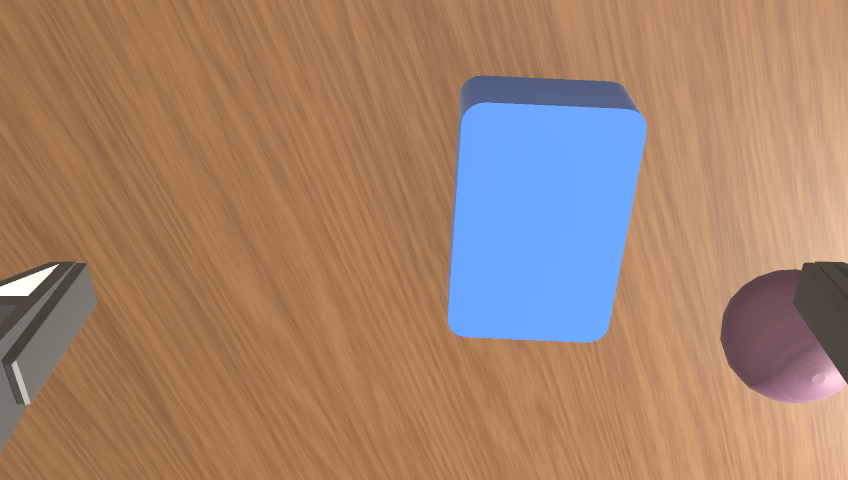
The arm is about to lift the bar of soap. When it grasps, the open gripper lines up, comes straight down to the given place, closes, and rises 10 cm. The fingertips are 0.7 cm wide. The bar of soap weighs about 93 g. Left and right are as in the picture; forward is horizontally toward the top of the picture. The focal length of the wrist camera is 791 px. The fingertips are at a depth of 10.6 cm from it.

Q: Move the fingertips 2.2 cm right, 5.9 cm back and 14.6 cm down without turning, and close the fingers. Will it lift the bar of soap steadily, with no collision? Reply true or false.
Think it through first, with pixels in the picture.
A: Open fingertips: (364, 193) and (649, 193)
Their height above the table: 1.1 cm
Way in: clear.
The fingers overlap it by 1.4 cm from their tips.
Width at the pads: 5.4 cm
Once gripped, the pads press on it head-on.
Weight: about 93 g
Center of mass: (536, 214), 0.7 cm horizontally from the middle of where it's gripped
The pads can hold that.
Answer: true
